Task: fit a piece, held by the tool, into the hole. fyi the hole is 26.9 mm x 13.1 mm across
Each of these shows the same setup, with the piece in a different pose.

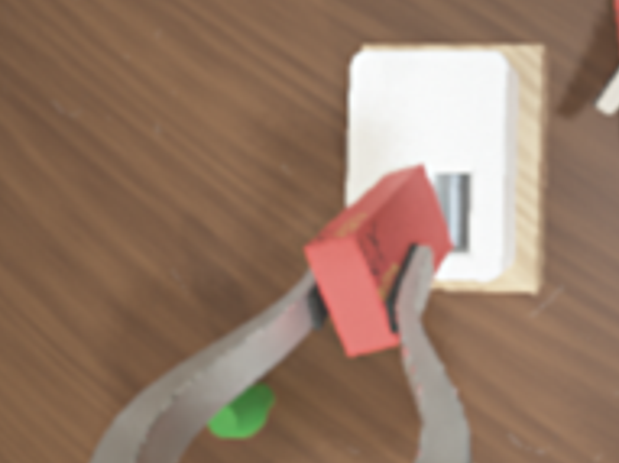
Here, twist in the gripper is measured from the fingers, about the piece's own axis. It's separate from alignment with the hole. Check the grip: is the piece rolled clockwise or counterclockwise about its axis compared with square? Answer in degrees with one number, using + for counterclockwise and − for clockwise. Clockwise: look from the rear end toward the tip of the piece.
17
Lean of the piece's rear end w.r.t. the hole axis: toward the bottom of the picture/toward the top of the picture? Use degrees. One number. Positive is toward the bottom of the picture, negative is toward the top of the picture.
15
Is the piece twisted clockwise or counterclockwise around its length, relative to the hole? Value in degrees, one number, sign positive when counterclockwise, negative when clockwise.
17
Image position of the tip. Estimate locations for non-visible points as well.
(420, 208)

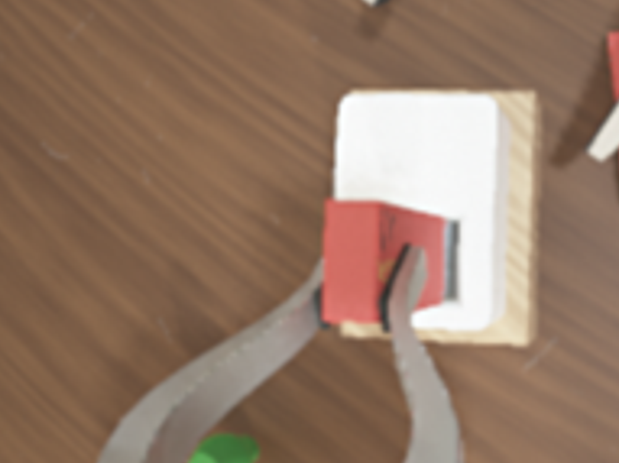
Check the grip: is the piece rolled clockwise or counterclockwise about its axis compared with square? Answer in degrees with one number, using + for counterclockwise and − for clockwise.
0
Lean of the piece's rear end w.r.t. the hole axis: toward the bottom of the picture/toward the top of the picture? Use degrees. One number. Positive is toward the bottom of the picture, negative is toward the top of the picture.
0
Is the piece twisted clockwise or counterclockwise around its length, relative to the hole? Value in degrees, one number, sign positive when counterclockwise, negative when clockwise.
0
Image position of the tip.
(423, 259)
